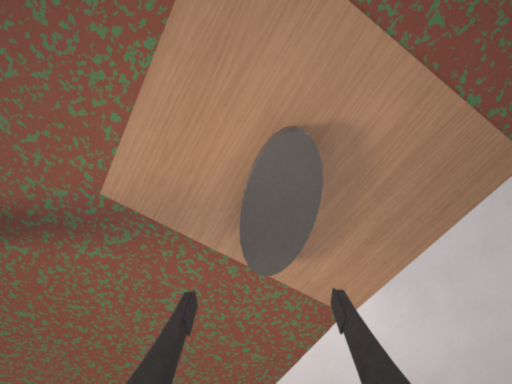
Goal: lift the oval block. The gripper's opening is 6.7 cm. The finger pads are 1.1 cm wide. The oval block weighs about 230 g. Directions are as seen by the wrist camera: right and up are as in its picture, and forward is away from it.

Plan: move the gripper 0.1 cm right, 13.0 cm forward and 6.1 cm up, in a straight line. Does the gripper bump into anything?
Yes.
